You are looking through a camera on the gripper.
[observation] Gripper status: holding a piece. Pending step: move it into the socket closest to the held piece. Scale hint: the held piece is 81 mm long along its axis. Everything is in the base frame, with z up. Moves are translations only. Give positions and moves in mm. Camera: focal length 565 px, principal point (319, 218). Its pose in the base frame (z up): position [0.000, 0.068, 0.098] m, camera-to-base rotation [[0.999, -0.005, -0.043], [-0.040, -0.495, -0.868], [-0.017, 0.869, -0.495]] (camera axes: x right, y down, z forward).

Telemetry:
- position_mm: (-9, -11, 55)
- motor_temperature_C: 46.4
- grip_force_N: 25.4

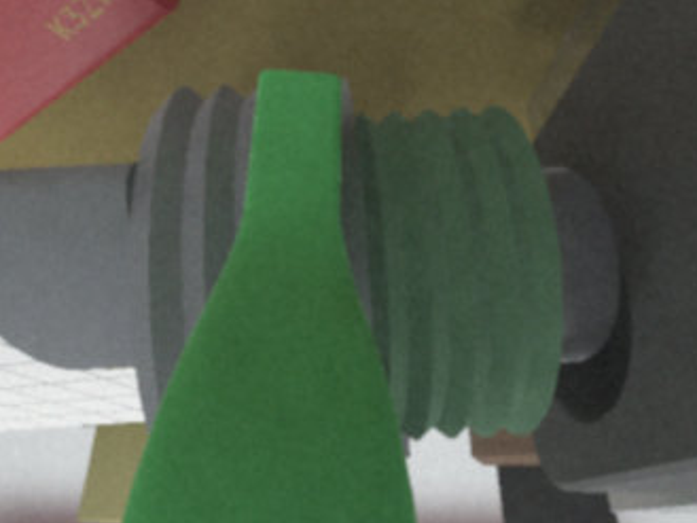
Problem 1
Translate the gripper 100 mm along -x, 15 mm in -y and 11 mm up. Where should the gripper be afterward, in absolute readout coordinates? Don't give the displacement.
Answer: (-109, -26, 66)
